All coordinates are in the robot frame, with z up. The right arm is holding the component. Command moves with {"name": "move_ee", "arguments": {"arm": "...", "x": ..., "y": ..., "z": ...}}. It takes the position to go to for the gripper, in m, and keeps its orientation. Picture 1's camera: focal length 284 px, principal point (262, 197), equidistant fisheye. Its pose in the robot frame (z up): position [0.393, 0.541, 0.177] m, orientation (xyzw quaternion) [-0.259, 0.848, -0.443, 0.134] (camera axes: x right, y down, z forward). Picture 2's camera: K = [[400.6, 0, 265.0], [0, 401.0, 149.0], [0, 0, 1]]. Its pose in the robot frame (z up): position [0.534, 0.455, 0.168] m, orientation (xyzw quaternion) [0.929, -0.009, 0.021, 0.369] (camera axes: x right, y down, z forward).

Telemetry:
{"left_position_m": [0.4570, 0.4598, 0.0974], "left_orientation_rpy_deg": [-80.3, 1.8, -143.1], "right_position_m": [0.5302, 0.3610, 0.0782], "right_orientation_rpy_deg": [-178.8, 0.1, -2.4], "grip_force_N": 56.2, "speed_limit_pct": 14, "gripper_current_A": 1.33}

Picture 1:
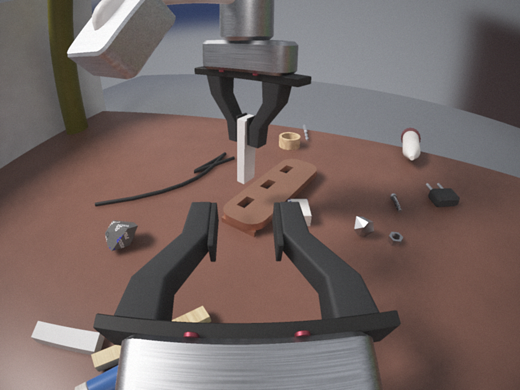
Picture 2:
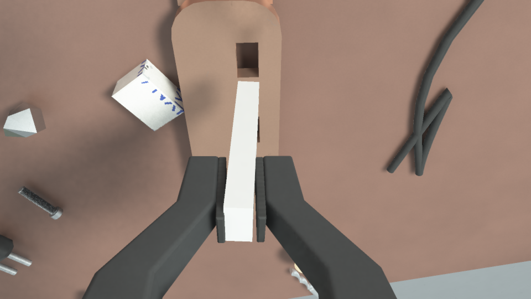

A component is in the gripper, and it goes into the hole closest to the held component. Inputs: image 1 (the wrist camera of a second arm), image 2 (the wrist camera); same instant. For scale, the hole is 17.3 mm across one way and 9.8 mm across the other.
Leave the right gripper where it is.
{"name": "move_ee", "arguments": {"arm": "right", "x": 0.5302, "y": 0.3610, "z": 0.0782}}
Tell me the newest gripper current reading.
1.33 A
